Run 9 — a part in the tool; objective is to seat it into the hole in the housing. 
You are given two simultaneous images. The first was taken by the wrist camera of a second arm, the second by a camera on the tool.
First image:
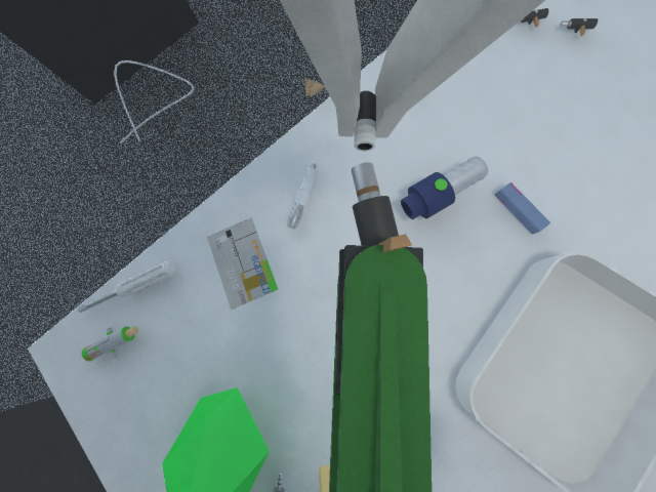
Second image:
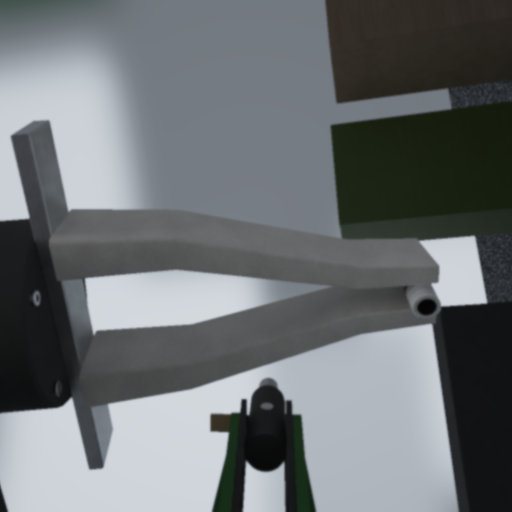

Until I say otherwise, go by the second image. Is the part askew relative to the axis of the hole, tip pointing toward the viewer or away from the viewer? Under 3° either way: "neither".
Away
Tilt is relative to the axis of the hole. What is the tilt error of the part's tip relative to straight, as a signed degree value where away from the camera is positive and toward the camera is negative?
+14°
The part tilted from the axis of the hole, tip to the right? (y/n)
No
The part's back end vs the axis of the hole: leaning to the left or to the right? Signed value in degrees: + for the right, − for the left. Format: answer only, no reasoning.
4
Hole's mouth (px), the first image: (364, 146)
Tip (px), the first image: (361, 166)
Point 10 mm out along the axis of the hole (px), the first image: (364, 168)
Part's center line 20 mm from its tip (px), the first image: (380, 244)
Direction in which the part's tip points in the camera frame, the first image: [-0.22, -0.97, 0.09]
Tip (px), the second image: (268, 386)
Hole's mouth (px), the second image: (426, 307)
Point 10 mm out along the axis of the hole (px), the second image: (434, 323)
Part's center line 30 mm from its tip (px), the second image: (265, 442)
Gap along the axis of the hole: 30.1 mm
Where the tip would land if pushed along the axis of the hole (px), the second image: (271, 328)
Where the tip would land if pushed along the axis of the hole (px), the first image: (363, 56)
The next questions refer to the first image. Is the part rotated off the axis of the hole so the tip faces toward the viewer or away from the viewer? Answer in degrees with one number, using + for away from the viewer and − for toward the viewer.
-3
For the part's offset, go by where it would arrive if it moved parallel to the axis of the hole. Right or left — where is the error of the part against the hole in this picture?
Left
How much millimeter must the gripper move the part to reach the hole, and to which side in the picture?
0.9 mm to the right
